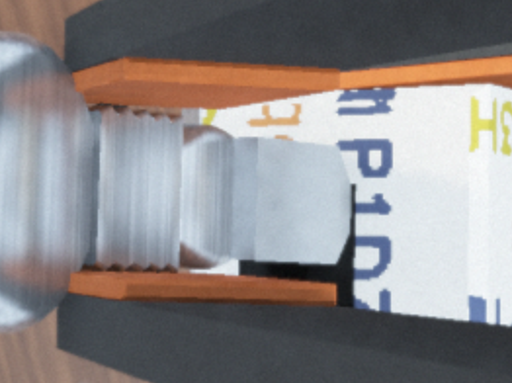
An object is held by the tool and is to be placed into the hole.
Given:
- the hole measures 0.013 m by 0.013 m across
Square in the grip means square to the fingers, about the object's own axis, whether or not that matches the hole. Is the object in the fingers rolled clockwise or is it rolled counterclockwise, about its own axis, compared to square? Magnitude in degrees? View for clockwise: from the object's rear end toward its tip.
0 degrees

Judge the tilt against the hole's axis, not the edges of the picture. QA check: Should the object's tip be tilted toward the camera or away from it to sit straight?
The tip should be tilted 11° away from the camera.

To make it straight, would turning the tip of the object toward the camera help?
No

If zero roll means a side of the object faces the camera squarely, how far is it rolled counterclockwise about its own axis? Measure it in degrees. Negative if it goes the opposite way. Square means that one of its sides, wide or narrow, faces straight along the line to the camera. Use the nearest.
+3

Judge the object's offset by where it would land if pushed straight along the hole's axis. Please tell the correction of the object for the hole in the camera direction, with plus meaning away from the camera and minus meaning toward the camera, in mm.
+4.0 mm

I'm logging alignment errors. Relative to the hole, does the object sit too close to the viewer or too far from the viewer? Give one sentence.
It sits too close to the viewer.

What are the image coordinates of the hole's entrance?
(295, 245)

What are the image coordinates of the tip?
(330, 207)

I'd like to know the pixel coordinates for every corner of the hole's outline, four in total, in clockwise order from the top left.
(240, 183), (356, 183), (354, 312), (238, 303)

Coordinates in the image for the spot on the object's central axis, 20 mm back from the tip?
(196, 197)

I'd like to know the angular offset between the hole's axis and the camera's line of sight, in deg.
27

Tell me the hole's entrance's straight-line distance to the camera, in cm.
15.8 cm

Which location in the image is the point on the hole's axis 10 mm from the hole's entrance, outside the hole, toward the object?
(246, 244)

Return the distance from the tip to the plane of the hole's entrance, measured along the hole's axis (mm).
0.6

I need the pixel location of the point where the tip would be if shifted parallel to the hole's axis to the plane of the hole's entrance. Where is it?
(333, 207)

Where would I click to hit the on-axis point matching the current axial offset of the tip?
(292, 245)
